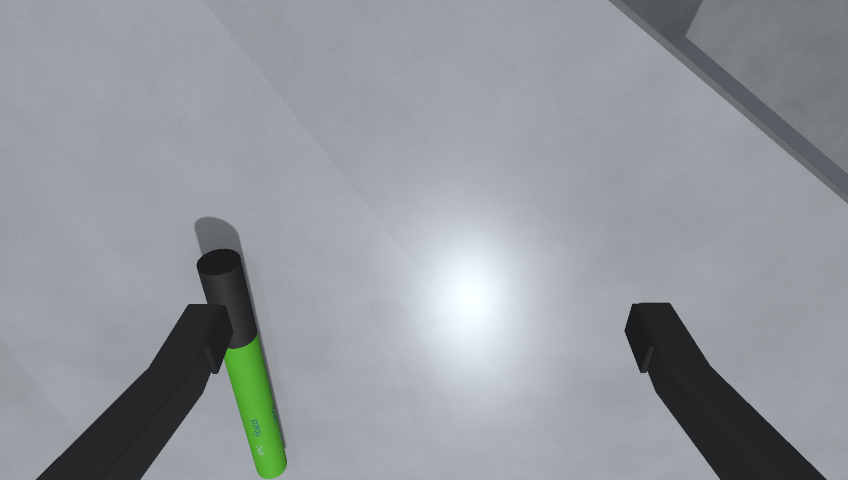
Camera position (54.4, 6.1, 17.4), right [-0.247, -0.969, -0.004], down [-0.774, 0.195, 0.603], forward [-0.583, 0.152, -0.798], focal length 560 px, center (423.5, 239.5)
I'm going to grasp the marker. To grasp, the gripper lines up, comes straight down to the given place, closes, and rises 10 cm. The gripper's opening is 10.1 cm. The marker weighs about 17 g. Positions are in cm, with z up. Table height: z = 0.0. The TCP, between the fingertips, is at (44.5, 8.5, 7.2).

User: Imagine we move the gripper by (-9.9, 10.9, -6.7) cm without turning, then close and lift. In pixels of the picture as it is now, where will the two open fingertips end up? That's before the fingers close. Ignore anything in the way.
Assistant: (154, 401) and (363, 400)

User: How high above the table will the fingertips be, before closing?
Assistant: 0.6 cm

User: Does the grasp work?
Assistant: Yes.

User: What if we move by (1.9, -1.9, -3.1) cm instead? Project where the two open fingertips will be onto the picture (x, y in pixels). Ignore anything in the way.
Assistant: (293, 178) and (663, 177)

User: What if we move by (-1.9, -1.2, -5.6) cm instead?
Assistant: (331, 235) and (620, 234)

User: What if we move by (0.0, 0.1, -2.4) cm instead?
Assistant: (251, 258) and (601, 257)

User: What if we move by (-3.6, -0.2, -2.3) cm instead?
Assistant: (306, 341) and (618, 340)

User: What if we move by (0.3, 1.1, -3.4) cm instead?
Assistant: (222, 237) and (556, 236)

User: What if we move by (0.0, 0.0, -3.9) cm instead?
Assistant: (265, 228) and (591, 227)

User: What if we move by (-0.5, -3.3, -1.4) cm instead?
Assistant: (365, 273) and (740, 271)

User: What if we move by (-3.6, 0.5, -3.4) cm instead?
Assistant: (291, 322) and (586, 321)
